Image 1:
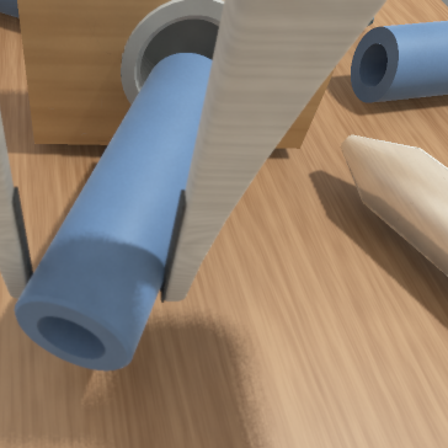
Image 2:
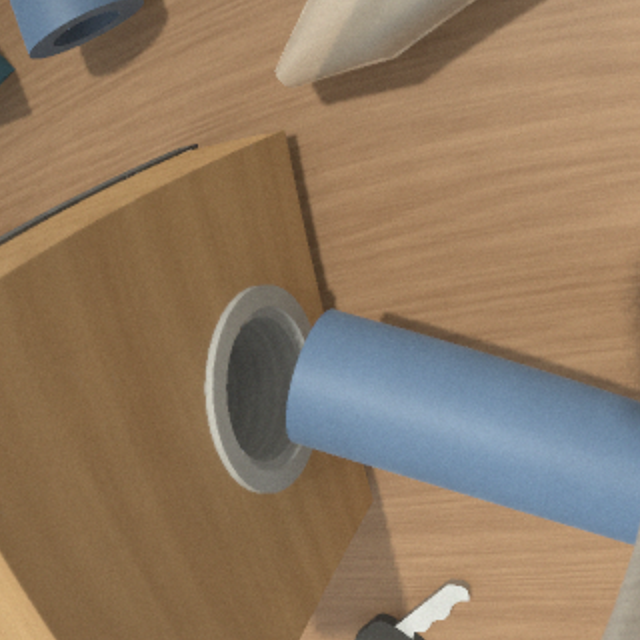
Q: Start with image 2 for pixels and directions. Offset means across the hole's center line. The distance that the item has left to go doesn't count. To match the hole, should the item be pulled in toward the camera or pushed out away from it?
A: Pulled in

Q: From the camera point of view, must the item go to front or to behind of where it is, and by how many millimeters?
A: To front, 3.5 mm

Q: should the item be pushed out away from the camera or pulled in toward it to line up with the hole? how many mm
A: pulled in toward the camera, 3.5 mm

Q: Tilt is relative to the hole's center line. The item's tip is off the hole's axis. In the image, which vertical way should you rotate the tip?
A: Down

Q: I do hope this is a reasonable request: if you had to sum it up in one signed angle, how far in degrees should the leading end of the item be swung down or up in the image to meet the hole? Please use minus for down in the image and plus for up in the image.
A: -18°

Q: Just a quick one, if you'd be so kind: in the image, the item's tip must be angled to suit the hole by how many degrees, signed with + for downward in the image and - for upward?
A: +18°

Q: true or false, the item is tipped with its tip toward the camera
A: true

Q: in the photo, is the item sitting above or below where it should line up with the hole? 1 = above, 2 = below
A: 1
